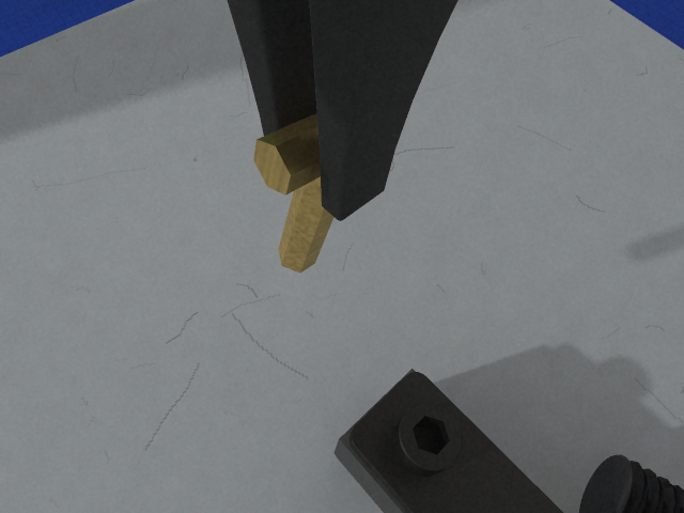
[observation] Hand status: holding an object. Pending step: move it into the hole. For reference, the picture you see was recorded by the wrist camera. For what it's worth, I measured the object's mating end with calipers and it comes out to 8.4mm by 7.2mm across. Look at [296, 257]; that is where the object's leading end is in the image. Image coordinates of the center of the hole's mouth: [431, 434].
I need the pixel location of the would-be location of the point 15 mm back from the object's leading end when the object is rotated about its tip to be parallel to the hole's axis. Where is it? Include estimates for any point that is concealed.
[296, 214]

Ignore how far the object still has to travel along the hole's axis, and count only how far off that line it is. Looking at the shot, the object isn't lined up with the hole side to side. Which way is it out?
Left

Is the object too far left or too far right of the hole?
left

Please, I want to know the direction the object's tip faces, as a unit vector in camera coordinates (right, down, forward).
[-0.25, 0.51, 0.82]

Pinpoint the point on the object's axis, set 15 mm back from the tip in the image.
[310, 216]

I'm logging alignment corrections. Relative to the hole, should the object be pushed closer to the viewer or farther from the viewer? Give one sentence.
It should be pushed closer to the viewer.

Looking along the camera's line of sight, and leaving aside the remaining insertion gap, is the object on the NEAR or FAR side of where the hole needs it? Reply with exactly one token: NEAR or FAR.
FAR

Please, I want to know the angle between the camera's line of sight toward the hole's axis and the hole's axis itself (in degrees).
19

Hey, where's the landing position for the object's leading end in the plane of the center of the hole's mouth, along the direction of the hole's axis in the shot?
[296, 316]

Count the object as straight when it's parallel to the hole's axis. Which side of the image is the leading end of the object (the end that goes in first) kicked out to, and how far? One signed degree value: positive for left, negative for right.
10°

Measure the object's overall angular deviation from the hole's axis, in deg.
10
